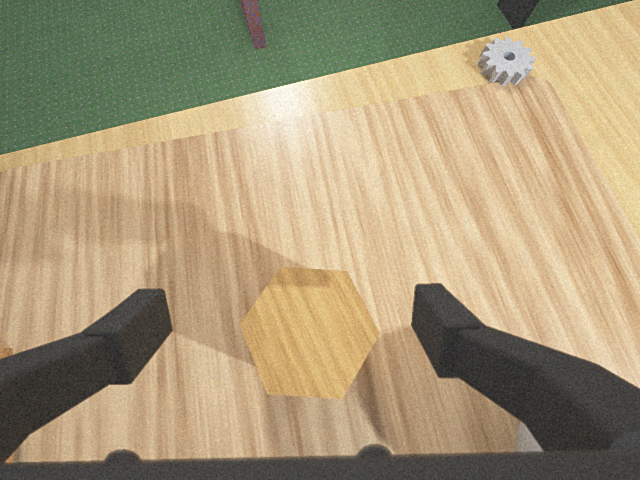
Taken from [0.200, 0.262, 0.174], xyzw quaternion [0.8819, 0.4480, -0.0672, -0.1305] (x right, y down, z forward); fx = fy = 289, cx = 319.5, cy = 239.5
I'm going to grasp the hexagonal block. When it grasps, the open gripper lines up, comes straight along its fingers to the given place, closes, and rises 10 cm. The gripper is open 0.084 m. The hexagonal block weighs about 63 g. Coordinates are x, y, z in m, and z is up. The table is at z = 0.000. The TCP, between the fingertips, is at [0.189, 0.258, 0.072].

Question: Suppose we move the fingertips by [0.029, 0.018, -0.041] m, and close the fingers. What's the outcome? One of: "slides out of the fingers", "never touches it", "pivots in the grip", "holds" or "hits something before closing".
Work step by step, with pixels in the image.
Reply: Open fingertips: [277, 342] and [456, 339]
Their height above the table: 0.031 m
Way in: a finger hits the hexagonal block at [266, 392].
Answer: hits something before closing

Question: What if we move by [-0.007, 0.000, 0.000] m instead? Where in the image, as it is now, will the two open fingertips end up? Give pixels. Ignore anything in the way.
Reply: [160, 293] and [398, 289]
